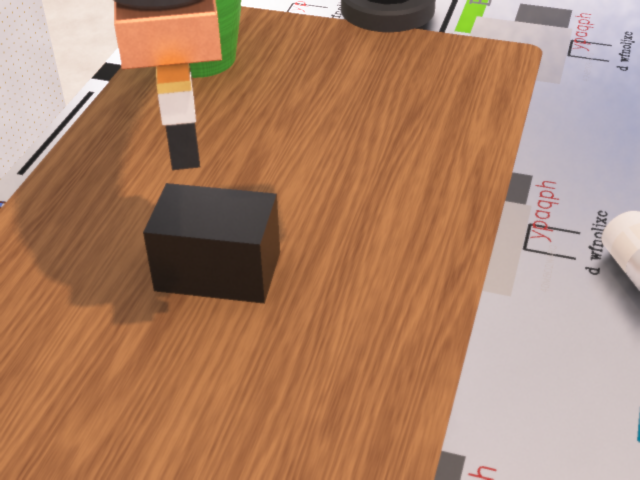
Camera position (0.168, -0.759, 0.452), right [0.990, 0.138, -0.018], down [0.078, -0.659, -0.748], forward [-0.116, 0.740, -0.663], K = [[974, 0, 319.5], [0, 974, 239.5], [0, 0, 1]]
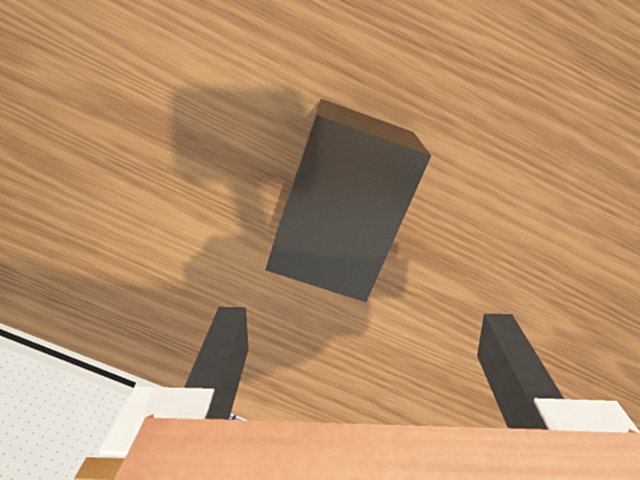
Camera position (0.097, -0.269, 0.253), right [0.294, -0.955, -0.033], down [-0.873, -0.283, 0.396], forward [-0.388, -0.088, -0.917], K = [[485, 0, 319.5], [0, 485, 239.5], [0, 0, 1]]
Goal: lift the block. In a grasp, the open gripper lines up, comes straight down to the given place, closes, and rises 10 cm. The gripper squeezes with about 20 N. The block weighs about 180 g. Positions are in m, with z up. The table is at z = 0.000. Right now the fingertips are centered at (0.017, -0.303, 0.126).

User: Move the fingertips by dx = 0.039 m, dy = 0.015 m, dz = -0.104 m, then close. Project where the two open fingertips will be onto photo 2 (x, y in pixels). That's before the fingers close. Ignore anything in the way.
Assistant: (273, 129) and (425, 132)

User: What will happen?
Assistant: It's held firmly, and lifts cleanly.

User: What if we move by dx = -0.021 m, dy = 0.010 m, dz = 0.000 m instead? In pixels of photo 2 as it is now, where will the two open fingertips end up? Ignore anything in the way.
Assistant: (203, 372) and (424, 379)

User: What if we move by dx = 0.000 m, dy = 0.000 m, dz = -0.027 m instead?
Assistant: (259, 287) and (459, 292)

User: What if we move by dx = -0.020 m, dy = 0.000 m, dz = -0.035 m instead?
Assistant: (250, 319) and (433, 324)

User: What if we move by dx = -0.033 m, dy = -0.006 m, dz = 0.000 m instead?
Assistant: (241, 411) and (455, 417)

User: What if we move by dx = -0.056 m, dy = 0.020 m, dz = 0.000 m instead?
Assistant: (155, 439) and (359, 446)
